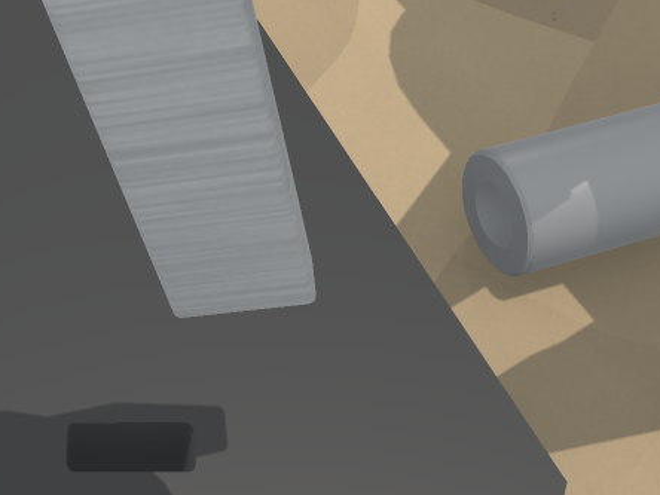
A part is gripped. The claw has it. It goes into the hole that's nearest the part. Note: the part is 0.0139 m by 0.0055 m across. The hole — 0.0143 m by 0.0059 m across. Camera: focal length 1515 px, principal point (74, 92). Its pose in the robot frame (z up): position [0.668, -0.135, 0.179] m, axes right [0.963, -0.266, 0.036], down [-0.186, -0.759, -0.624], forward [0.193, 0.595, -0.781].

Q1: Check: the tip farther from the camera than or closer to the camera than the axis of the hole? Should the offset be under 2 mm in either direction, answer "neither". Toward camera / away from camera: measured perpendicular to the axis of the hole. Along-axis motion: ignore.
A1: Farther
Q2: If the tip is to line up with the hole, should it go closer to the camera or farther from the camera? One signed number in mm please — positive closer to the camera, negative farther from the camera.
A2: 5.2
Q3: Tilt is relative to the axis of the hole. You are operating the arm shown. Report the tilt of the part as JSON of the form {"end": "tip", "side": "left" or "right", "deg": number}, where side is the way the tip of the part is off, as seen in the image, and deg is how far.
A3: {"end": "tip", "side": "right", "deg": 14}
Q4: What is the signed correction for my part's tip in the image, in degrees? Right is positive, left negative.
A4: -14°
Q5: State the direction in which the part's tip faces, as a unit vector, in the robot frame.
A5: [0.28, 0.01, -0.96]
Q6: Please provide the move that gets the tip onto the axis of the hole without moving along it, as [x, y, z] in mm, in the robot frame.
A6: [-9.9, -0.7, 0.0]
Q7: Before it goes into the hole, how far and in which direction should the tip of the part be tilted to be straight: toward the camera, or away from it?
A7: 8° toward the camera
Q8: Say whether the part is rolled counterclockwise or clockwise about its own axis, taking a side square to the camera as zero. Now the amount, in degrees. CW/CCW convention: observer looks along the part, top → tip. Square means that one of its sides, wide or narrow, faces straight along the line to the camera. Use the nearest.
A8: 12° clockwise
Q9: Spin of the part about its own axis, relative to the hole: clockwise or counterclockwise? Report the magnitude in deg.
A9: 1° clockwise
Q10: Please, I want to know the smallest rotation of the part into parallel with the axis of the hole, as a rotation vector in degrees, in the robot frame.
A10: [-1, 16, 0]
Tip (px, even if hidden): (243, 289)
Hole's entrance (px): (130, 447)
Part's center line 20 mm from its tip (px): (211, 189)
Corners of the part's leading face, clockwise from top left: (181, 279), (304, 265), (307, 299), (183, 313)
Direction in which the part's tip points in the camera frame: [0.23, 0.54, 0.81]
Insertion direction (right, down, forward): [-0.04, 0.62, 0.78]
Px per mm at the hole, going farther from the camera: 8.3
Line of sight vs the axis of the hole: 26°
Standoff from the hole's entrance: 28.2 mm
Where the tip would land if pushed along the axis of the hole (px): (213, 421)
